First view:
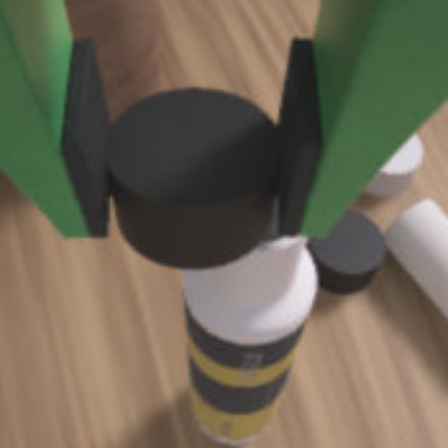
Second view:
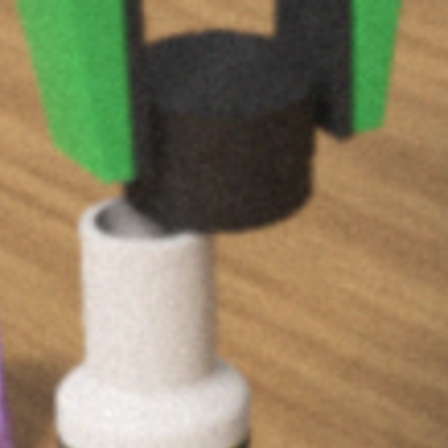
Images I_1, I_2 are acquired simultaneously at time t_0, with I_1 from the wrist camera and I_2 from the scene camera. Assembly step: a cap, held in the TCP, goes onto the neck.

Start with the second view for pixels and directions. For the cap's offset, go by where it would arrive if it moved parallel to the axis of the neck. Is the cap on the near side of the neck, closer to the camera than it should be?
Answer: No

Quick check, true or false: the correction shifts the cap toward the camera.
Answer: True

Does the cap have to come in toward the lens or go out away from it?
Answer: in

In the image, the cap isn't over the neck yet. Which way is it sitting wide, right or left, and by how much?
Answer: Right, 7 mm

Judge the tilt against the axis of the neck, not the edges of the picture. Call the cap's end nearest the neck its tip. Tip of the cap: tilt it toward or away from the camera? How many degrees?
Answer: Toward, 5.1°

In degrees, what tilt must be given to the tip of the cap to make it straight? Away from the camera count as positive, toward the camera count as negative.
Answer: -5.1°

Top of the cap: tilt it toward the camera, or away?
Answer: Away
